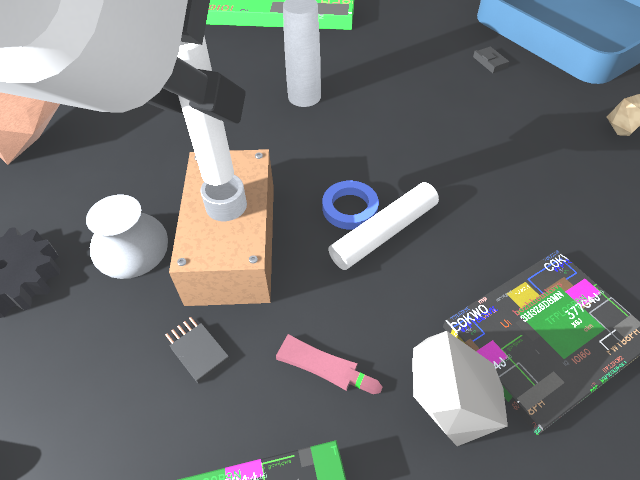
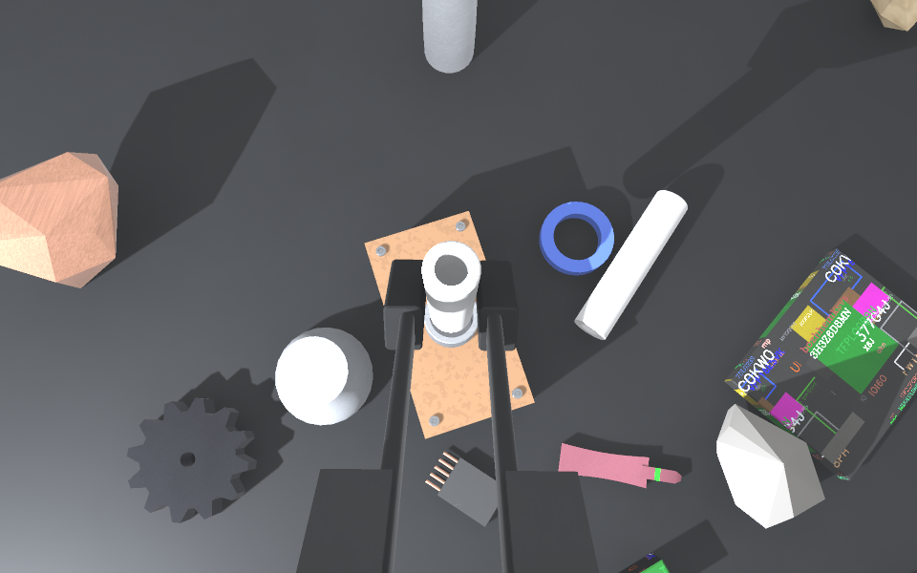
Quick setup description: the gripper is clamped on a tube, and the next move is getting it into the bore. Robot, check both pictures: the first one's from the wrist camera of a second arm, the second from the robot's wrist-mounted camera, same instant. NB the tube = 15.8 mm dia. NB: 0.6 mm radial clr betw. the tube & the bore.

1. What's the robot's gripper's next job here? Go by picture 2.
It's lined up and straight, so slide it straight in.
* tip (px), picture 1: (217, 173)
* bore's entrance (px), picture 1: (221, 187)
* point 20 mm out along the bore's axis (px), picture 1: (214, 158)
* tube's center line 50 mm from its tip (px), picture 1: (196, 87)
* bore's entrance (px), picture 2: (451, 315)
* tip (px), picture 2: (450, 311)
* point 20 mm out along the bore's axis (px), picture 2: (452, 307)
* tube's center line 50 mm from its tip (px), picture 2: (451, 285)
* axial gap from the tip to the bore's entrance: 10 mm
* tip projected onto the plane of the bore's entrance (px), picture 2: (450, 315)
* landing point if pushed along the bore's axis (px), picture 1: (221, 187)
